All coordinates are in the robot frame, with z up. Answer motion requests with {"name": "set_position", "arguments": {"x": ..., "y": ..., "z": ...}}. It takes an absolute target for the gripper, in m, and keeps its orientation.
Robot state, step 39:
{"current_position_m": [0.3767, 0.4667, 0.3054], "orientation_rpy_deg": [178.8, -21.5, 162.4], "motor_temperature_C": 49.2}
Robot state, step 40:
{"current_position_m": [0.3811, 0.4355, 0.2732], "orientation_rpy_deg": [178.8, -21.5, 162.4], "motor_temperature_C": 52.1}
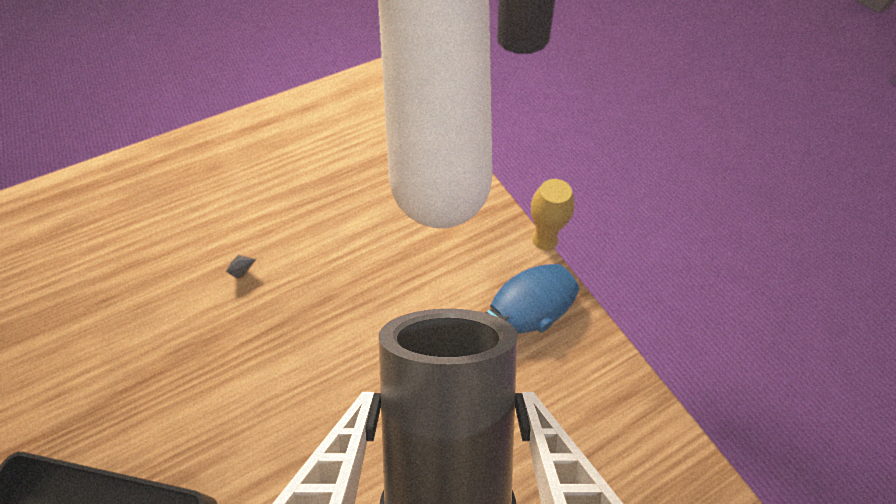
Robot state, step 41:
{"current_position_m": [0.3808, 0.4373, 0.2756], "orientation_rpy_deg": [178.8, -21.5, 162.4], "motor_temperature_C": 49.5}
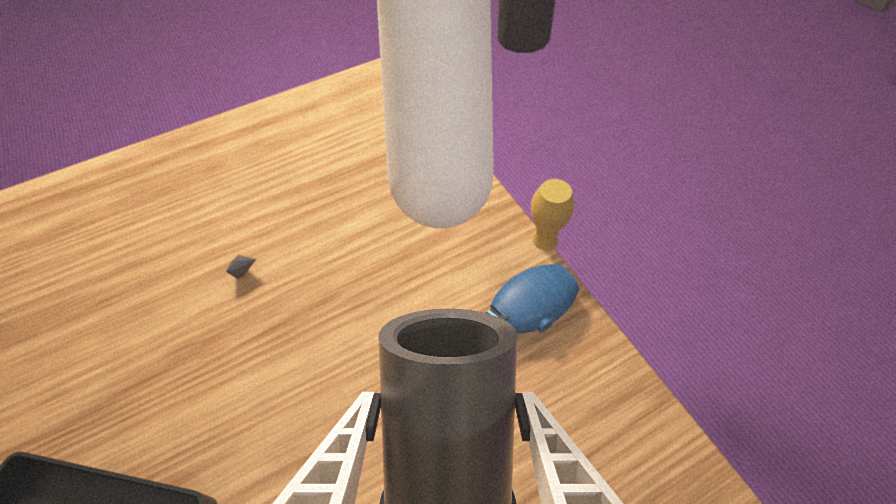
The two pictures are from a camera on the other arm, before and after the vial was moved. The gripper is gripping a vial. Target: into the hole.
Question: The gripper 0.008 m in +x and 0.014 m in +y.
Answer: {"name": "set_position", "arguments": {"x": 0.3888, "y": 0.4513, "z": 0.2756}}
